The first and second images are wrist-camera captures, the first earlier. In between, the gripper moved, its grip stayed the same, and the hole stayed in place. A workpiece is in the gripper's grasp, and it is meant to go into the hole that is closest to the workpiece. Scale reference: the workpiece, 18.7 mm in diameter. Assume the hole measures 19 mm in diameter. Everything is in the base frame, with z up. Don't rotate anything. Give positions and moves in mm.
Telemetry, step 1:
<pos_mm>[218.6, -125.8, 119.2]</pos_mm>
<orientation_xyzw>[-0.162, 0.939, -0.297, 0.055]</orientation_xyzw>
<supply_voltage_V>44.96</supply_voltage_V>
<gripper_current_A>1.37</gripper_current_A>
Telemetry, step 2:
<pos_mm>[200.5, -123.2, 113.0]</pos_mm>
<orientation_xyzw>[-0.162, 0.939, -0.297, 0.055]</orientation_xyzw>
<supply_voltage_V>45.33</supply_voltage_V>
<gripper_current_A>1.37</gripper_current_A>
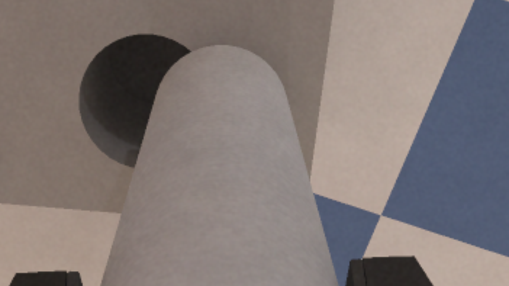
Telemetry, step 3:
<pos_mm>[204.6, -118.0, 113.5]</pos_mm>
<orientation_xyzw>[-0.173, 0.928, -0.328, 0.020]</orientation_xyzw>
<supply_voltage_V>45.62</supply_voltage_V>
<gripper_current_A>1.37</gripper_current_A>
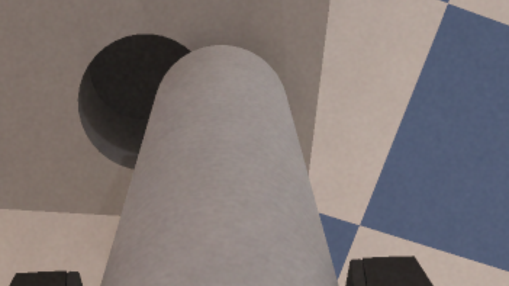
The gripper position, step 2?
[200.5, -123.2, 113.0]

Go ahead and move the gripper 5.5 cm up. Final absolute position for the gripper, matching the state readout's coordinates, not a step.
[204.6, -118.0, 168.5]

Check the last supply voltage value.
45.62 V
